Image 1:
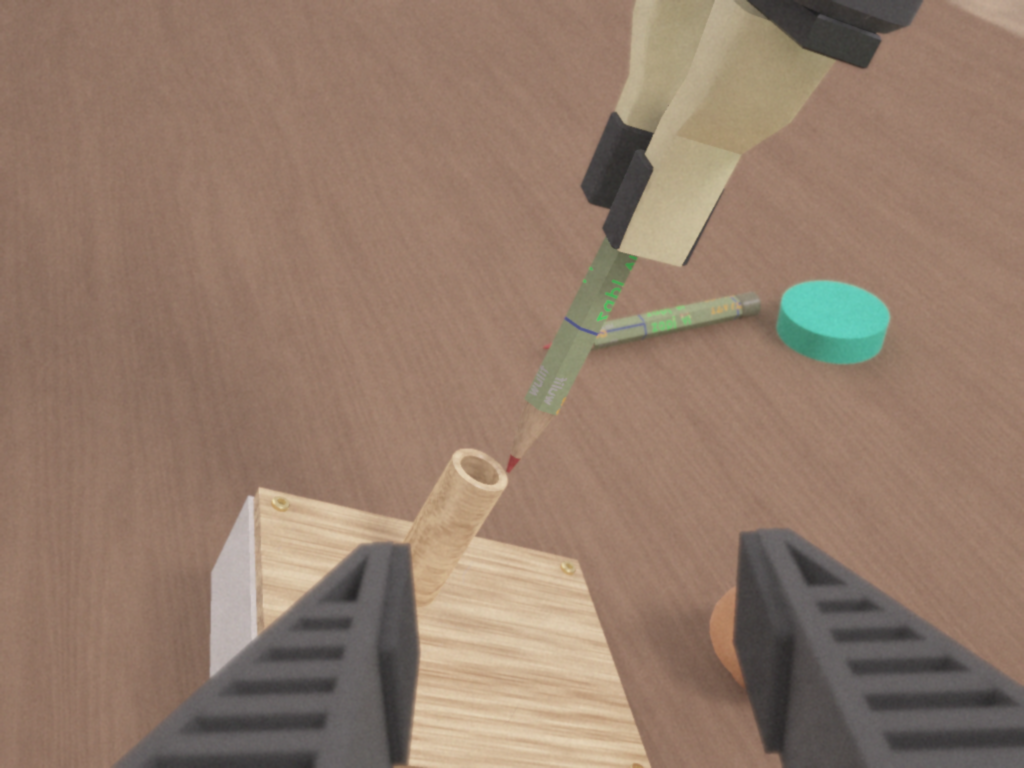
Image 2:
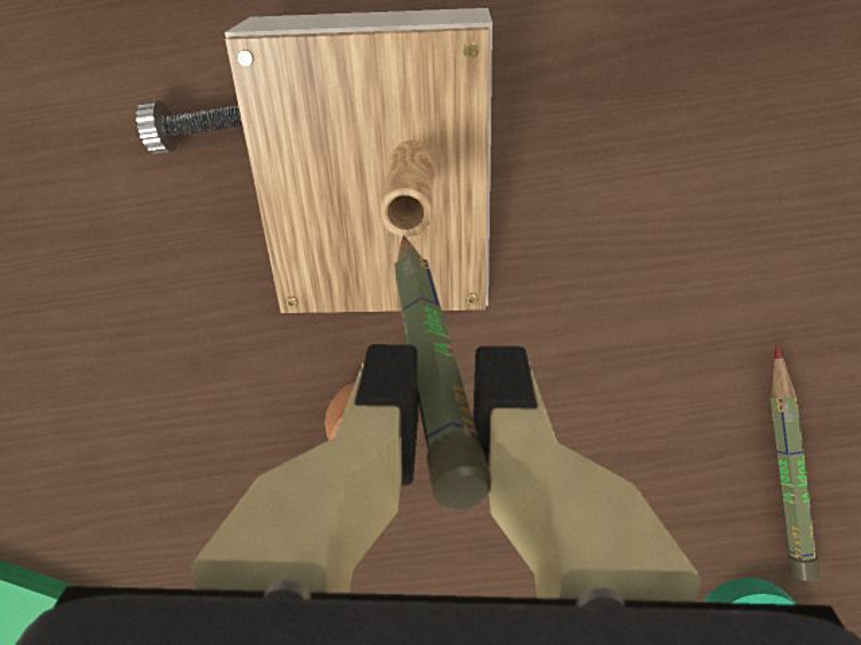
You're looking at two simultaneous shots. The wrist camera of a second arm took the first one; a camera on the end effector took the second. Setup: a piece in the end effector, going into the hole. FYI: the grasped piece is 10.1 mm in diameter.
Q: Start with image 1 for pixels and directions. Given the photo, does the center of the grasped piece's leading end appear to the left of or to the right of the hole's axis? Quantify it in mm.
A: 6.1 mm right
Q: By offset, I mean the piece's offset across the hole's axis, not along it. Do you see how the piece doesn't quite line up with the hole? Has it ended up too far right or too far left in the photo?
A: It's ended up too far right.
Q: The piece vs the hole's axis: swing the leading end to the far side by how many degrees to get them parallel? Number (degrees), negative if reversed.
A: 8
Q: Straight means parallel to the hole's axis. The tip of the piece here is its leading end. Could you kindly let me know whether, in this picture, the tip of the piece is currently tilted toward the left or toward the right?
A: The tip is tilted toward the right.
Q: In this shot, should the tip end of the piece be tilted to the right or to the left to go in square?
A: It should be tilted to the left.
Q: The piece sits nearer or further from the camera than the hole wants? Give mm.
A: Further, 2.7 mm.
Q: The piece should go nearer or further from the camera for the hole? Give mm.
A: Nearer, 2.7 mm.
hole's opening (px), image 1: (480, 468)
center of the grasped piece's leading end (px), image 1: (507, 471)
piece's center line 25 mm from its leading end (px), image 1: (551, 386)
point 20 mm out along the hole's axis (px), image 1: (518, 407)
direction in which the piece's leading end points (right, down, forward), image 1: [-0.42, 0.85, 0.32]
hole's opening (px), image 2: (405, 213)
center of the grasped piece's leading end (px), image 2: (403, 237)
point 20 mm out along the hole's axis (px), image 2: (400, 245)
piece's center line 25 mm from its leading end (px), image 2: (413, 279)
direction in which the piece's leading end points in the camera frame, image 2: [-0.14, -0.55, 0.82]
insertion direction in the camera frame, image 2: [0.03, -0.56, 0.83]
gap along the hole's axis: 1.6 mm
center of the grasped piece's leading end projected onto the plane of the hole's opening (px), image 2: (404, 234)
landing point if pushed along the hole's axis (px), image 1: (504, 476)
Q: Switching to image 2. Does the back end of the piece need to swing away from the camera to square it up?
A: Yes
